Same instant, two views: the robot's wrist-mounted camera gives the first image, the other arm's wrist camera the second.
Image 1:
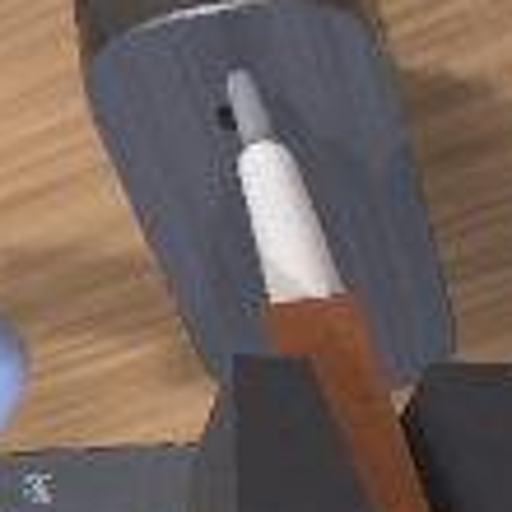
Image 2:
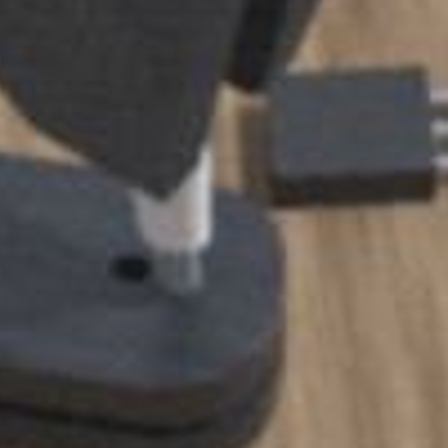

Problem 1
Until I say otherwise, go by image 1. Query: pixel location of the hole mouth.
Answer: (237, 117)

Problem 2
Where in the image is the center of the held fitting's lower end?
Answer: (240, 79)

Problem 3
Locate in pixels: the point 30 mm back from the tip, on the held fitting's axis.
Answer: (333, 381)

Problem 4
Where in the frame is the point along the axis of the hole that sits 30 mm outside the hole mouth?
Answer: (303, 420)

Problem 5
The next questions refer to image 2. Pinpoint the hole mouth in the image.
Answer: (130, 267)

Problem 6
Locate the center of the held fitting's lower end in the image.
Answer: (180, 286)

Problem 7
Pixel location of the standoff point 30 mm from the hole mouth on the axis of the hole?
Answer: (110, 77)

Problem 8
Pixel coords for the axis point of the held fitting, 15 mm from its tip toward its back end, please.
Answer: (171, 202)

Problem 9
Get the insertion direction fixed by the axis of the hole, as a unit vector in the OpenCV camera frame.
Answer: [0.05, 0.53, 0.84]

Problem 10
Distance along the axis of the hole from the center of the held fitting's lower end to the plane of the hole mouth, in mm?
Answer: 0.2 mm

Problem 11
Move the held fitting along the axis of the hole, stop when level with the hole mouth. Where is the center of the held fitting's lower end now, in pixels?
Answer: (181, 287)

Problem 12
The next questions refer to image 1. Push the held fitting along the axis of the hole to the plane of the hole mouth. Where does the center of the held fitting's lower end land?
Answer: (240, 77)

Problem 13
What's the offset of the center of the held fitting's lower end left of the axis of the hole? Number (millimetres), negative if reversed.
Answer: -1.1

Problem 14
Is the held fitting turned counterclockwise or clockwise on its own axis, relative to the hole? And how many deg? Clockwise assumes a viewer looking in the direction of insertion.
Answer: Unclear from this view: probably between 9 degrees clockwise and 19 degrees counterclockwise. A closer look or another angle would help.

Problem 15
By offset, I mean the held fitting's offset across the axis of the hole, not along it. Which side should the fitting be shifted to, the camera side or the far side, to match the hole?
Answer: The far side, 6.1 mm.

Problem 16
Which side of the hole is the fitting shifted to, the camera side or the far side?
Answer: The camera side, 6.1 mm.

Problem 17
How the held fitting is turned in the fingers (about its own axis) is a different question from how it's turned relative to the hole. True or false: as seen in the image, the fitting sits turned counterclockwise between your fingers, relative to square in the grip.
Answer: True

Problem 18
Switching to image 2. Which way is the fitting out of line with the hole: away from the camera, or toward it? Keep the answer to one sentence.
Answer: It is out of line toward the camera.

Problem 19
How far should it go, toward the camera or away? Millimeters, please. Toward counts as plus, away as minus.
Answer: -3.3 mm
